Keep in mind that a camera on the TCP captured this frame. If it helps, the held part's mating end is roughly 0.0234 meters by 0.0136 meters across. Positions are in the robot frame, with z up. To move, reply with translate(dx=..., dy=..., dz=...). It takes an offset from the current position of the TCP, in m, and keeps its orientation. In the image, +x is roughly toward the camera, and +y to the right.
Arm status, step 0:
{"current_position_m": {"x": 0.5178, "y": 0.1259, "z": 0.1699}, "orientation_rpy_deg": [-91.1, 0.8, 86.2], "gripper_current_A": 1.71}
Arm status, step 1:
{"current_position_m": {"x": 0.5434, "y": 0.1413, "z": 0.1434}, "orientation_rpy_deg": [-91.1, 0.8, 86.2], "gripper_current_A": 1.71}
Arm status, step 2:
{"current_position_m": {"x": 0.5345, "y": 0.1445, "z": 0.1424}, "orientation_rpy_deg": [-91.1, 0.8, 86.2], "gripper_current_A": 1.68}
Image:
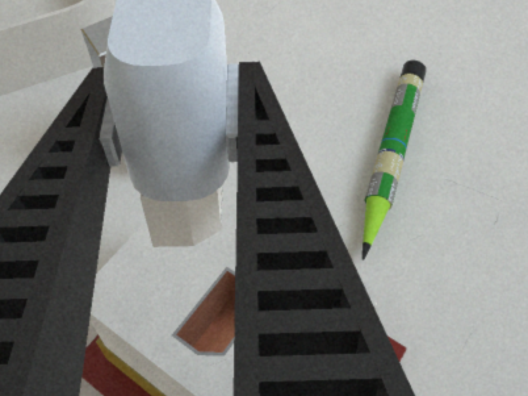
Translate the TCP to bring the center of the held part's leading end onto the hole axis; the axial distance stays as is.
translate(dx=-0.0013, dy=0.0009, dz=0.0000)
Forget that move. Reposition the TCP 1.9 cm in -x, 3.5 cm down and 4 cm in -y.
translate(dx=-0.0190, dy=-0.0400, dz=-0.0350)
